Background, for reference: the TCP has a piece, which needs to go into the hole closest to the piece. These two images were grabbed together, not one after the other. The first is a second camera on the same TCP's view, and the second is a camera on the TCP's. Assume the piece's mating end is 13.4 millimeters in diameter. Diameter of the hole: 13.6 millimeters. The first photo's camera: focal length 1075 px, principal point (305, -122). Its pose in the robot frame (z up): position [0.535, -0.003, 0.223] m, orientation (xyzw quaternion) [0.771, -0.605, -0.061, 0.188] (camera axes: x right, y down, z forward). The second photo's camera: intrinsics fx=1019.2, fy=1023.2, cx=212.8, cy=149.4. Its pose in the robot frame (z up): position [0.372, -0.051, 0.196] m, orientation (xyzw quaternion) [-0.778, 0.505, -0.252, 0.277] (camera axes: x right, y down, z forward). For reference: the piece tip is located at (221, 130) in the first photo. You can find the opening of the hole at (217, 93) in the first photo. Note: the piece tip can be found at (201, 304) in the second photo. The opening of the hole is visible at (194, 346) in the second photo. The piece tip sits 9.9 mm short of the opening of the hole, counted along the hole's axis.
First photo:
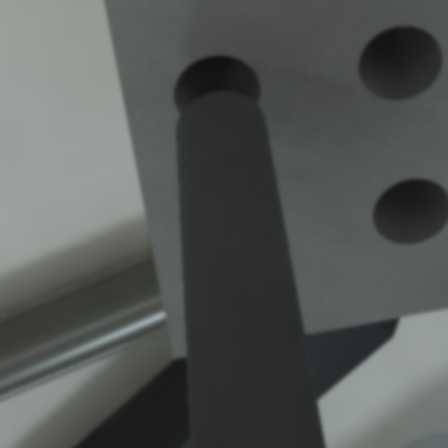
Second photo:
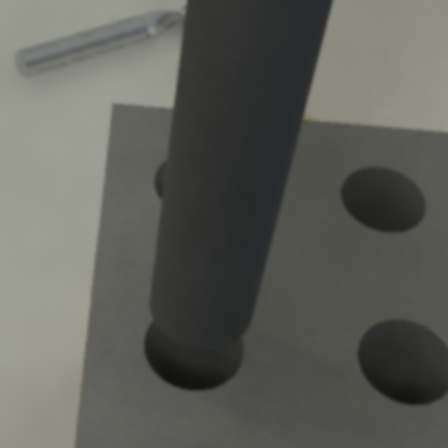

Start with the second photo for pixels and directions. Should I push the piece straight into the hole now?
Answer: Yes. It's lined up and straight, so slide it straight in.

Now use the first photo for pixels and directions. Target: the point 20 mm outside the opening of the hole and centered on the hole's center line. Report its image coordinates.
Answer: (225, 171)

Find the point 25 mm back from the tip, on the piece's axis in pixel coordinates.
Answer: (234, 244)

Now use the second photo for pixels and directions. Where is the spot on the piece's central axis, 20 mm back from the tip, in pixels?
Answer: (220, 203)

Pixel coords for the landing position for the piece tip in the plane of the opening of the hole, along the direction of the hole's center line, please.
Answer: (194, 346)

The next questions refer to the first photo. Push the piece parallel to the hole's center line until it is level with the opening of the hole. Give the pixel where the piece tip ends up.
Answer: (217, 93)
